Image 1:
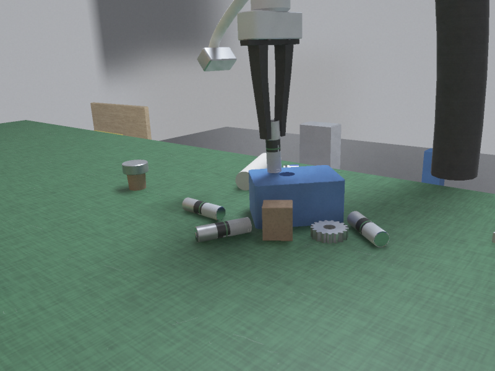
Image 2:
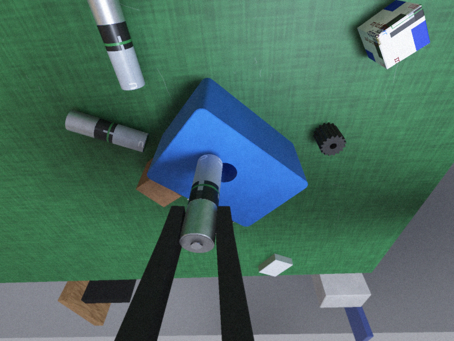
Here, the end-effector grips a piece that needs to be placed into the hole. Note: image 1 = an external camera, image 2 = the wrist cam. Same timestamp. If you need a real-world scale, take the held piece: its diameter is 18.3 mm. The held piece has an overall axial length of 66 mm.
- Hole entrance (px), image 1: (286, 174)
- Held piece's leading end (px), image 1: (274, 171)
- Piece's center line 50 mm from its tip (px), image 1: (272, 132)
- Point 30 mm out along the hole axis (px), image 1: (286, 150)
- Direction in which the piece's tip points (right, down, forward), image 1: [0.08, 0.94, 0.32]
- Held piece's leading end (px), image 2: (210, 163)
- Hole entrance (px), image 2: (224, 172)
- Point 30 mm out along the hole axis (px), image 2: (223, 202)
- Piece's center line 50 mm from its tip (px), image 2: (200, 220)
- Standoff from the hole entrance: 3.7 mm
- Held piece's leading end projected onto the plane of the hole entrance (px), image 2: (210, 160)
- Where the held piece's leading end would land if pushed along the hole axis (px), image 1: (274, 174)
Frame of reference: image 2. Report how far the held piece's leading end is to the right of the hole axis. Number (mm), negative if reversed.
-10.8
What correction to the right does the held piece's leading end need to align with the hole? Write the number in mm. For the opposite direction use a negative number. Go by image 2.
10.8
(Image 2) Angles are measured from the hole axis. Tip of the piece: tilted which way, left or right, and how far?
3° to the right
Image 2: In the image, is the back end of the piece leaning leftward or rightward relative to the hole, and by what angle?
Leftward, 3°
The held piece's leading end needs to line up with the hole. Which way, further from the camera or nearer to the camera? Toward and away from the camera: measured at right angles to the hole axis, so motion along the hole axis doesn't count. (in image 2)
Further
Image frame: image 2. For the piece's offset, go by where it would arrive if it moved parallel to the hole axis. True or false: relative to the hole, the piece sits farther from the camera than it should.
False
